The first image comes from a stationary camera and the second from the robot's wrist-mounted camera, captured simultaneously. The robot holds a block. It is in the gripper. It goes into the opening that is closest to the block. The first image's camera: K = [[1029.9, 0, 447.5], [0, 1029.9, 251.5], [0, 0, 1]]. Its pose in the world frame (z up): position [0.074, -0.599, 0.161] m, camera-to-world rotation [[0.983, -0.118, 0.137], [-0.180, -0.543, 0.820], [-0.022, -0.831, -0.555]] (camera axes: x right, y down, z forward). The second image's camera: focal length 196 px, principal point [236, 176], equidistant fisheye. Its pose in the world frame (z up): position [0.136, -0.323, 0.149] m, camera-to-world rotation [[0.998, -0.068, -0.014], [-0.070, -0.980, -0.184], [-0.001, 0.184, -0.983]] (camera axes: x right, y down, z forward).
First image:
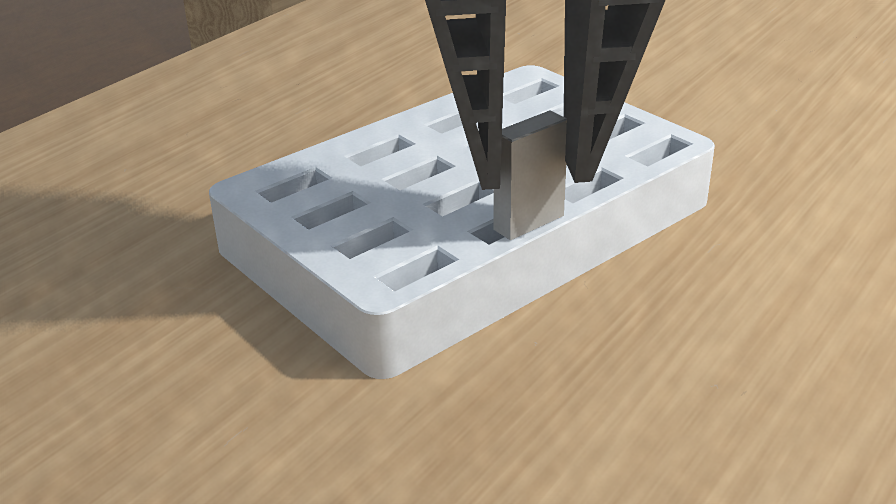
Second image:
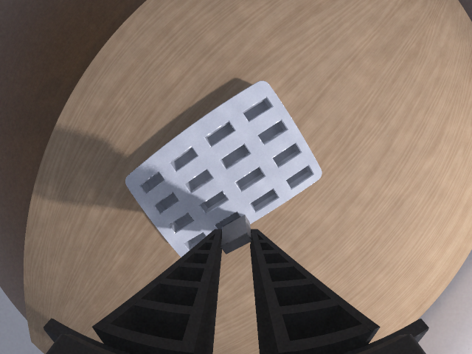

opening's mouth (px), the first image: [507, 223]
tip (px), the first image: [529, 223]
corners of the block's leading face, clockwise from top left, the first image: [493, 230], [546, 206], [563, 216], [510, 241]
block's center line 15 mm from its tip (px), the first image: [530, 172]
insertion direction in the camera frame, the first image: [0.02, 0.83, 0.56]
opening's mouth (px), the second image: [228, 222]
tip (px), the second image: [236, 224]
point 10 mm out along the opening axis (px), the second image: [227, 228]
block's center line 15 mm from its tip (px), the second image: [236, 233]
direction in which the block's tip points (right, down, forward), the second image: [0.00, -0.18, 0.98]
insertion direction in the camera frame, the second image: [0.00, -0.18, 0.98]
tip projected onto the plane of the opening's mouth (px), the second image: [236, 224]
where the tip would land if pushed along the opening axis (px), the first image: [529, 224]

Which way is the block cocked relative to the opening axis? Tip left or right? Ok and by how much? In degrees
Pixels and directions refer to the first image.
0°

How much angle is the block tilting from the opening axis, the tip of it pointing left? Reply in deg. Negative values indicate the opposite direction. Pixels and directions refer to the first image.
0

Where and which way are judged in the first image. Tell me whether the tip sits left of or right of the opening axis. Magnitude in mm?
5.6 mm right

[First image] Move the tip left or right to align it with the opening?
left

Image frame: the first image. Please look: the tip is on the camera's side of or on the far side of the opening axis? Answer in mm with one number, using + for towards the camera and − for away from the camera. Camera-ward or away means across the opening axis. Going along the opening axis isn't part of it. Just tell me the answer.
+0.1

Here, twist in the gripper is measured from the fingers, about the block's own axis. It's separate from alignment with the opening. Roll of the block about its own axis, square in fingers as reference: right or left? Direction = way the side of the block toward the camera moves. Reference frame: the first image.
right

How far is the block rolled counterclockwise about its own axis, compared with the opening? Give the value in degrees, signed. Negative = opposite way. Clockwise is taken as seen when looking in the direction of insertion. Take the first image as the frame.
-2
